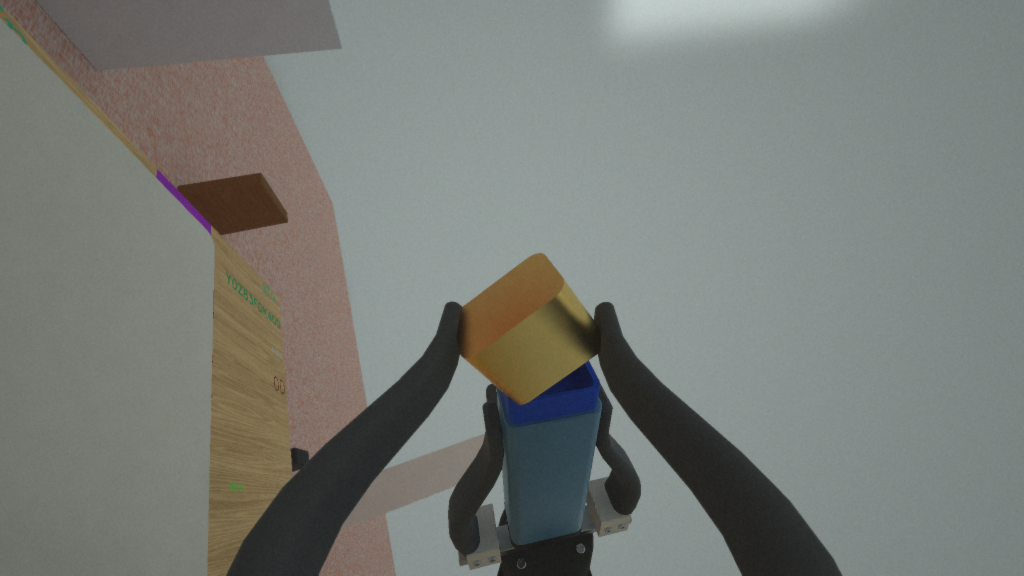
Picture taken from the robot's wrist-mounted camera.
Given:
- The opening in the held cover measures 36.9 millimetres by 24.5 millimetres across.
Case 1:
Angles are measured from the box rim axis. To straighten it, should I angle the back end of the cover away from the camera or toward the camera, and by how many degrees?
Away from the camera, 10.0 degrees
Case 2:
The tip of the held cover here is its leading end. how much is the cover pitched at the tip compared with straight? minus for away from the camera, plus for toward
-10.0°
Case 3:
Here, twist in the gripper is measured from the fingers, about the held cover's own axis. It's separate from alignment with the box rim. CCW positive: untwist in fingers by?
-19.8°
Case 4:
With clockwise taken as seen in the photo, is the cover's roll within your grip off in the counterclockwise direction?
Yes
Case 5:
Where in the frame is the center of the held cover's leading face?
x=550, y=353
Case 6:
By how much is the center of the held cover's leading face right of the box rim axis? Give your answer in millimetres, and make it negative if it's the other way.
0.3
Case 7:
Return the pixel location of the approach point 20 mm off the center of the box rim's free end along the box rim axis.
x=550, y=333
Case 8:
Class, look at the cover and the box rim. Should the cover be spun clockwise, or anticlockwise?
clockwise
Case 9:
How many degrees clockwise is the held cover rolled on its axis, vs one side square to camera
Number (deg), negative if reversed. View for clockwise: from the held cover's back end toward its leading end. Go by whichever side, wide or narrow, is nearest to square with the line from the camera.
10.1
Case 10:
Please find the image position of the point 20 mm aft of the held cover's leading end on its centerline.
x=521, y=320
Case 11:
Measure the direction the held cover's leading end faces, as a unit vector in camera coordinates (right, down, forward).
[0.55, 0.64, 0.54]
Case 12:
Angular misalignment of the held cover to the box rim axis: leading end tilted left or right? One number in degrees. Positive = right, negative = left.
30.9
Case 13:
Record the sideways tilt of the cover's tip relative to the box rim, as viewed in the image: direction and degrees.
Right, 30.9°
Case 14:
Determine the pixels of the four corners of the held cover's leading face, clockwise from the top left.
x=499, y=359, x=579, y=301, x=612, y=344, x=516, y=411
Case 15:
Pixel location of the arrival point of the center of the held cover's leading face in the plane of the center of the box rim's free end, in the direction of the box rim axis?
x=549, y=373
